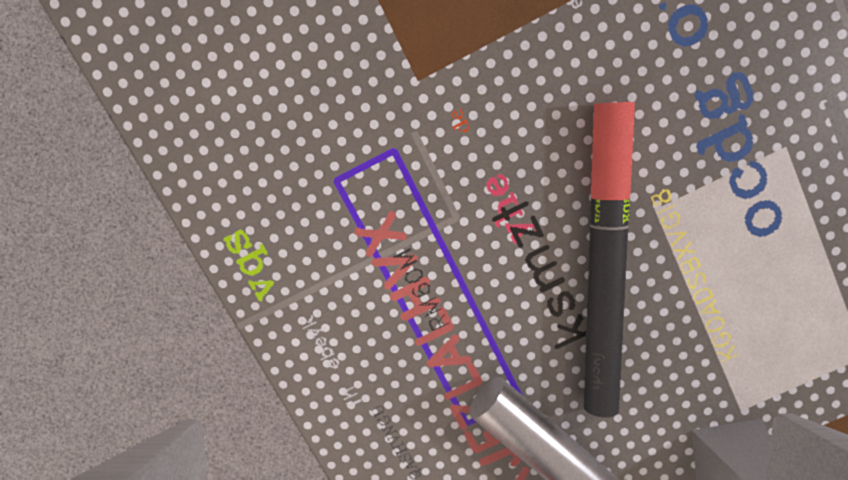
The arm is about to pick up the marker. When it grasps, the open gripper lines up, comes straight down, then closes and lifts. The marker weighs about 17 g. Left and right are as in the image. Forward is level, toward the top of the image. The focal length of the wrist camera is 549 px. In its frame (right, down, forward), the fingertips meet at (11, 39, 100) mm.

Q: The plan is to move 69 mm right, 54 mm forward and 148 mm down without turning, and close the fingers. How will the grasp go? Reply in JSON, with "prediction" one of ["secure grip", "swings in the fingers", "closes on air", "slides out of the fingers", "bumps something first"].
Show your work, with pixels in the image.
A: Open fingertips: (494, 141) and (735, 138)
Their height above the table: 7 mm
Way in: clear.
The fingers overlap it by 9 mm from their tips.
Width at the pads: 15 mm
Once gripped, the pads press on it head-on.
Weight: about 17 g
Center of mass: (607, 263), 55 mm horizontally from the middle of where it's gripped
The pads can hold that.
Answer: {"prediction": "secure grip"}

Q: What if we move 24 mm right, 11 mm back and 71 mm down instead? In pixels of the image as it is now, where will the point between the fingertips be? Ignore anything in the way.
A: (538, 354)
